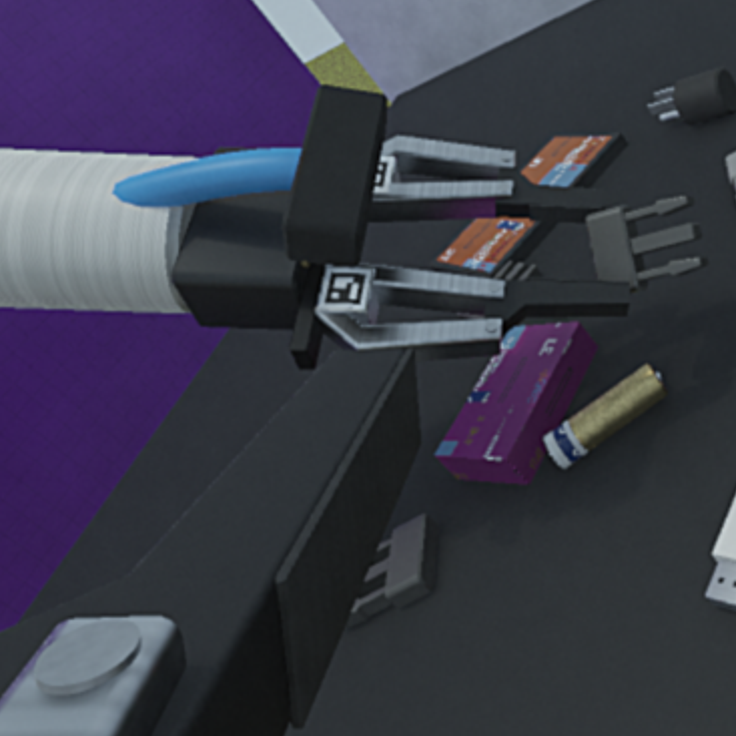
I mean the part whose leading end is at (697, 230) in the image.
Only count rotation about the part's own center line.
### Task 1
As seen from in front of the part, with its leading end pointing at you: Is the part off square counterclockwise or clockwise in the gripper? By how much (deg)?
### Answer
counterclockwise, 27°
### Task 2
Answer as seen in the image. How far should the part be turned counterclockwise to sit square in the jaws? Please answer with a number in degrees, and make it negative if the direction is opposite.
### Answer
-27
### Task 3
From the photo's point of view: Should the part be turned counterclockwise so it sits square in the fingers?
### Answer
no
